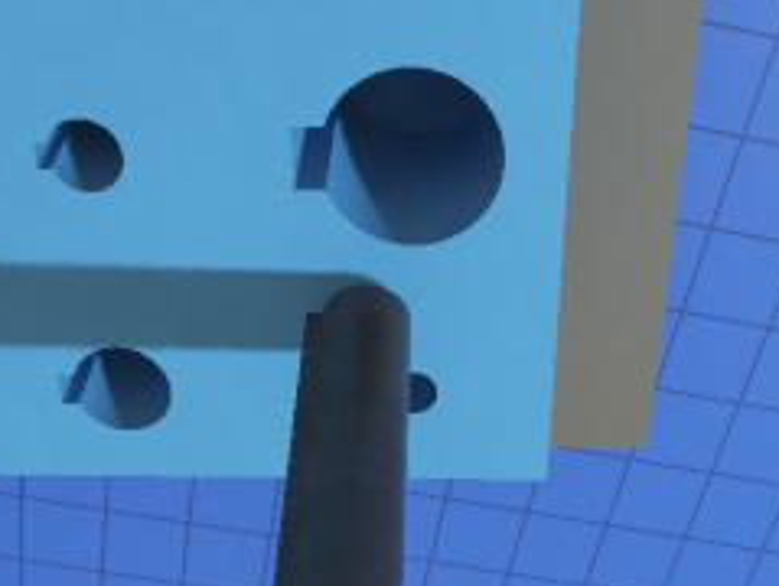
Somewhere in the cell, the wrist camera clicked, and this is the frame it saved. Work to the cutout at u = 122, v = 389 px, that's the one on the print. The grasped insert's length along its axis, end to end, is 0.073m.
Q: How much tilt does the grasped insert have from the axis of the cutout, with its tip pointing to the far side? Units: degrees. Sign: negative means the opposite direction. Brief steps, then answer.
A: If it were straight, the grasped insert would be seen about 30° from end-on
It's seen about 36° from end-on
Its tail end leans 36 - 30 = 6° to the far side, so its tip points to the near side
Final answer: -6

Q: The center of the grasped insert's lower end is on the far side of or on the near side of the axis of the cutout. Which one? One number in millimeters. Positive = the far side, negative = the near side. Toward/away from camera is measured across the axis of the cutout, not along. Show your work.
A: Tip at (366, 322), cutout at (122, 389)
Gap along the axis ≈ 1.9 mm
Pushed straight in, it lands at (367, 314)
Its miss has a component of 130.0 px to the near side
Scale that way ≈ 6.35 px/mm
Offset = 130.0 / 6.35 = 20.5 mm
Final answer: -20.5

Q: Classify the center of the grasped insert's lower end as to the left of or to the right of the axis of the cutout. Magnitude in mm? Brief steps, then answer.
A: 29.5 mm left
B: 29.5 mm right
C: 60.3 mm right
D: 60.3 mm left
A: Tip at (366, 322), cutout at (122, 389)
Gap along the axis ≈ 1.9 mm
Pushed straight in, it lands at (367, 314)
Its miss has a component of 222.9 px right
Scale that way ≈ 7.55 px/mm
Offset = 222.9 / 7.55 = 29.5 mm
Final answer: B
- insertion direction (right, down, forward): [0.00, -0.64, 0.77]
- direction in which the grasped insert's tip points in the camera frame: [0.00, -0.72, 0.70]
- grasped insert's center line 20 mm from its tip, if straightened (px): (358, 406)
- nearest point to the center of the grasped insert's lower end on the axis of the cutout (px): (119, 397)
